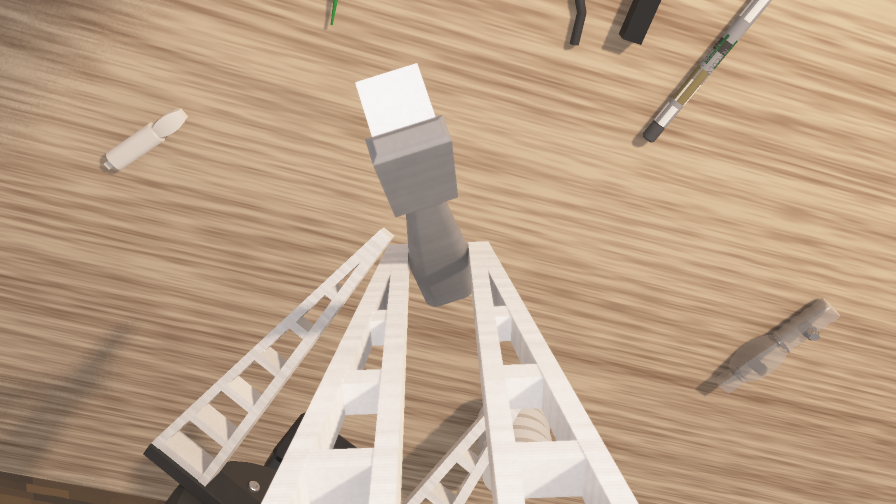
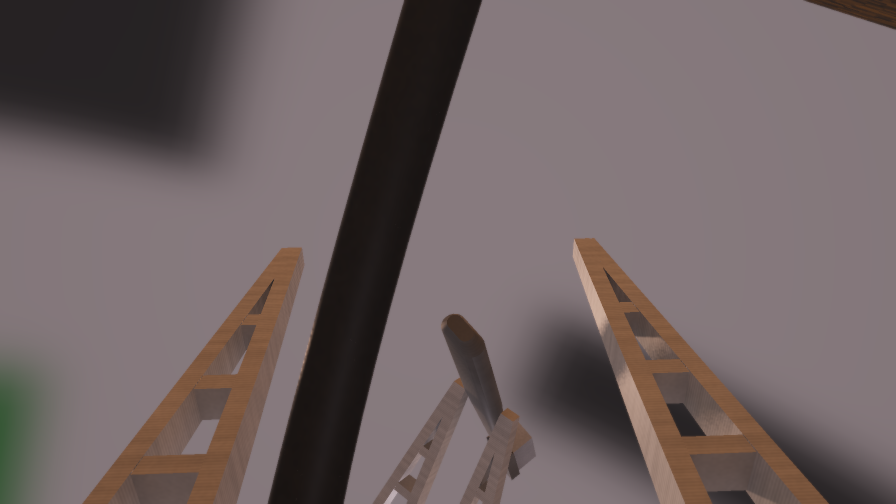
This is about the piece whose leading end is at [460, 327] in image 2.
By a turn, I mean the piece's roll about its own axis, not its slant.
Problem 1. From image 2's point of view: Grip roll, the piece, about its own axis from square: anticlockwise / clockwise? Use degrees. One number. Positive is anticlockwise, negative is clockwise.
-16

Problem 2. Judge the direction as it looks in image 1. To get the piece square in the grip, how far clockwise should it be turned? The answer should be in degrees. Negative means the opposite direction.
16

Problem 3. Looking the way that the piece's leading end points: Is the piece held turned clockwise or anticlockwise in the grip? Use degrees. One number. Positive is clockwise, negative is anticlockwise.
-16

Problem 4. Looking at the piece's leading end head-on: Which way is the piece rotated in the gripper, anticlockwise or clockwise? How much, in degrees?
Clockwise, 16°

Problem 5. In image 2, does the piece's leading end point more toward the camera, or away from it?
Toward
